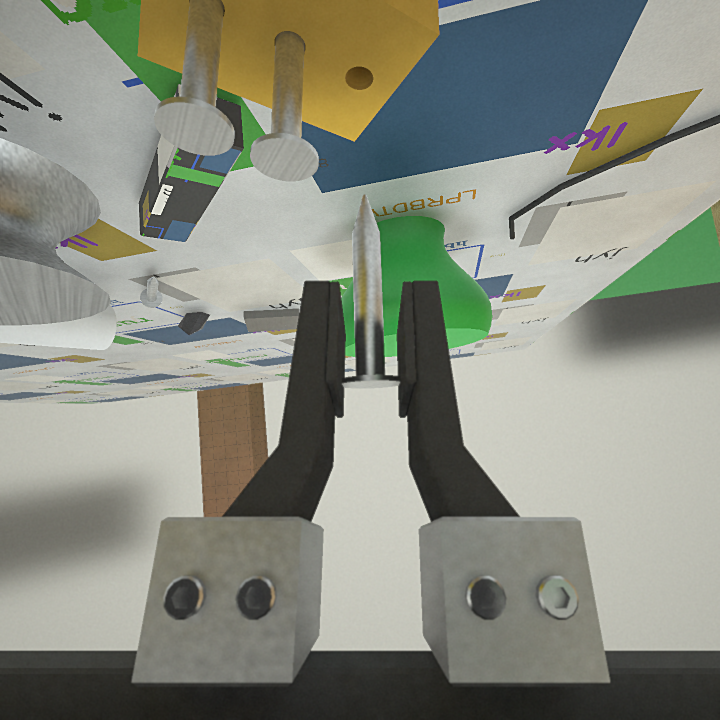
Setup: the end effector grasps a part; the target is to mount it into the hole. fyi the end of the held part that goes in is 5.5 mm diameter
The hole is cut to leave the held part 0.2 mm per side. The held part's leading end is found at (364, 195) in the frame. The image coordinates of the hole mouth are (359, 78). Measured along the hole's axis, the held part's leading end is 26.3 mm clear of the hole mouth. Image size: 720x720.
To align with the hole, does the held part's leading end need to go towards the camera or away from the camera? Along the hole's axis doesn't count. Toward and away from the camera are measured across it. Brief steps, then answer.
Leading end at (364, 195), hole at (359, 78)
Gap along the axis ≈ 26.3 mm
Pushed straight in, it lands at (365, 82)
Its miss has a component of 3.6 px away from the camera
Scale that way ≈ 3.97 px/mm
Offset = 3.6 / 3.97 = 0.9 mm
Answer: towards
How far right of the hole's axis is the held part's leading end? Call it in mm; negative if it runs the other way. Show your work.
Leading end at (364, 195), hole at (359, 78)
Gap along the axis ≈ 26.3 mm
Pushed straight in, it lands at (365, 82)
Its miss has a component of 5.8 px right
Scale that way ≈ 4.79 px/mm
Offset = 5.8 / 4.79 = 1.2 mm
Answer: 1.2
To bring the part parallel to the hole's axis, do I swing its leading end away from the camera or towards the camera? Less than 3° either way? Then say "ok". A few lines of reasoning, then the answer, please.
If it were straight, the part would be seen about 58° from end-on
It's seen about 59° from end-on
Its back end leans 59 - 58 = 1° away from the camera, so its leading end points towards the camera
Answer: ok
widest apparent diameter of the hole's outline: 28 px
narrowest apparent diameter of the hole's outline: 23 px
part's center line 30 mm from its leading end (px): (369, 344)
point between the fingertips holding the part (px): (371, 310)
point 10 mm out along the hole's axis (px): (358, 120)
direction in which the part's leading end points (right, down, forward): [-0.03, -0.98, 0.18]
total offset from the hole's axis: 1.5 mm
